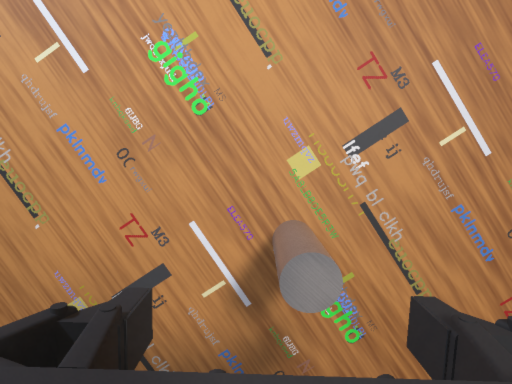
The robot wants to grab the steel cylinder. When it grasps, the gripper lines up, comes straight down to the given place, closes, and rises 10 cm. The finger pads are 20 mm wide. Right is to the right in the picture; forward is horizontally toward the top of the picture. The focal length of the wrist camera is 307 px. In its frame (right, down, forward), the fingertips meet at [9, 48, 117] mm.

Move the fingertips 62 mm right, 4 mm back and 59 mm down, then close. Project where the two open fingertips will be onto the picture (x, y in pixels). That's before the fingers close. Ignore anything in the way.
[296, 268] and [466, 273]

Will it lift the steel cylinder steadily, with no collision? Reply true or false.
false

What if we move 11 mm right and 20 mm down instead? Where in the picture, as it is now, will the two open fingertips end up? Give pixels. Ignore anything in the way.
[191, 290] and [409, 297]

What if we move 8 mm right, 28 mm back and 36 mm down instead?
[195, 329] and [386, 335]

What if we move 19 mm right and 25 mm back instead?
[204, 375] and [454, 383]

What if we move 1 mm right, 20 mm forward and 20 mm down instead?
[168, 246] and [390, 253]

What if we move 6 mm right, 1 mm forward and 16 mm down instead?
[179, 292] and [403, 299]

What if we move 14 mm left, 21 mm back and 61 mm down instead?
[165, 294] and [331, 299]

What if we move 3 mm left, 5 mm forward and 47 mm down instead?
[177, 258] and [360, 264]

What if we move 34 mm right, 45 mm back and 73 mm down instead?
[248, 323] and [403, 328]
